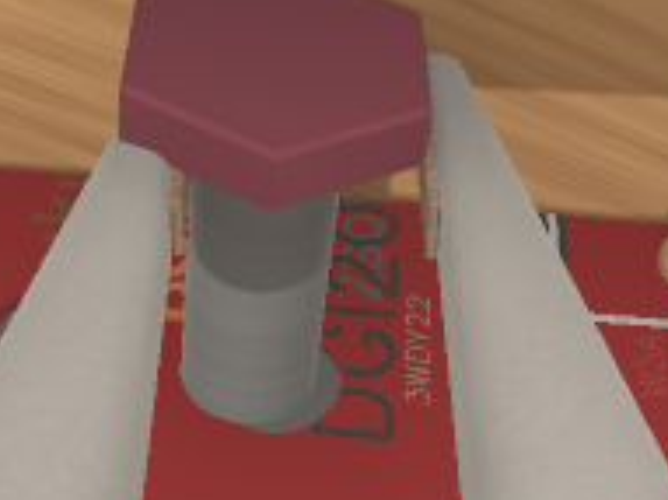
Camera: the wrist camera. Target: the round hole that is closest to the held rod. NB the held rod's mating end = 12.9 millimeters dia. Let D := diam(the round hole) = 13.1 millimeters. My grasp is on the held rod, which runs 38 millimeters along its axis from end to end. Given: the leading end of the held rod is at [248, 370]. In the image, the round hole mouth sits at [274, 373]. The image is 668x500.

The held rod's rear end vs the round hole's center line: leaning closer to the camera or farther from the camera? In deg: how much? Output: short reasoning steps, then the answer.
If it were straight, the held rod would be seen about 33° from end-on
It's seen about 42° from end-on
Its rear end leans 42 - 33 = 9° farther from the camera, so its tip points closer to the camera
Answer: 9 deg farther
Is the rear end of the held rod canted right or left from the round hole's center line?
Right
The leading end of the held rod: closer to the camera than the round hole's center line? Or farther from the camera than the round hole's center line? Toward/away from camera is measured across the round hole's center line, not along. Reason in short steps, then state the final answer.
Tip at [248, 370], round hole at [274, 373]
Gap along the axis ≈ 1.3 mm
Pushed straight in, it lands at [247, 378]
Its miss has a component of 6.6 px closer to the camera
Scale that way ≈ 8.94 px/mm
Offset = 6.6 / 8.94 = 0.7 mm
Answer: Closer
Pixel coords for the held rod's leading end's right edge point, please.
[314, 375]
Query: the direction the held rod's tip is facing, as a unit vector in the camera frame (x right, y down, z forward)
[-0.09, 0.80, 0.59]
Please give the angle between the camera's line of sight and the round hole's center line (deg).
32
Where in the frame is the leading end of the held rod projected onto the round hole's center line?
[275, 365]
